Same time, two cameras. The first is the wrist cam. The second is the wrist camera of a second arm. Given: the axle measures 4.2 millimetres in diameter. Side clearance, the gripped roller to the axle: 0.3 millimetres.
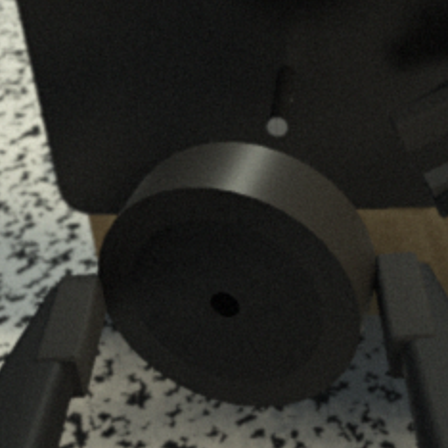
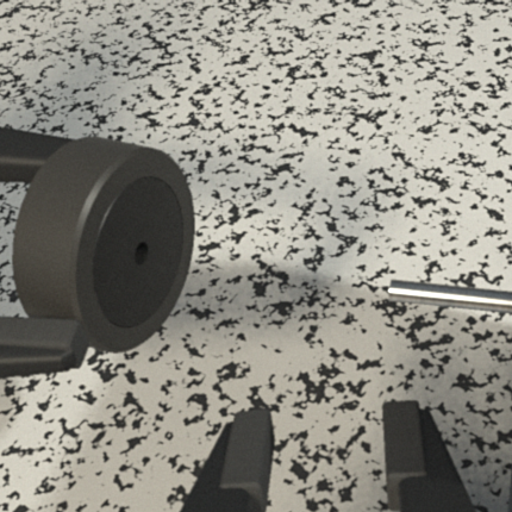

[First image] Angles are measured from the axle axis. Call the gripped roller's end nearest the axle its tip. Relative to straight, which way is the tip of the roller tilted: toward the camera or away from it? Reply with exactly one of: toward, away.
toward
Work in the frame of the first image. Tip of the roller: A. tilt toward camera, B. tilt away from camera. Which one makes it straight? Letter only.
B
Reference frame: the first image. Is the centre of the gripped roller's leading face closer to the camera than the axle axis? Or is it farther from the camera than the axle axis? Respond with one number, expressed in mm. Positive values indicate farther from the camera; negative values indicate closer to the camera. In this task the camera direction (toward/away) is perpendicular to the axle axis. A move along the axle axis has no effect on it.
-3
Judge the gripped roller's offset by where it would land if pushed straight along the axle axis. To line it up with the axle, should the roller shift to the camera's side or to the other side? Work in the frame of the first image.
the other side
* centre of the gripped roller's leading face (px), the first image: (250, 252)
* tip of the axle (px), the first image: (277, 127)
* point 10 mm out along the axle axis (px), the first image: (273, 149)
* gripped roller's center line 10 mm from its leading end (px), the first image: (232, 290)
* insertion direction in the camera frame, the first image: [0.09, -0.51, 0.85]
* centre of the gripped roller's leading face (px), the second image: (141, 253)
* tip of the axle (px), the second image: (390, 289)
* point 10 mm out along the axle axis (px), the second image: (339, 284)
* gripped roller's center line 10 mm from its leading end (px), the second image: (100, 243)
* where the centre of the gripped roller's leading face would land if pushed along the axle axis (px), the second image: (390, 278)
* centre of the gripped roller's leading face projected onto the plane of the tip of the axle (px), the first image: (275, 114)
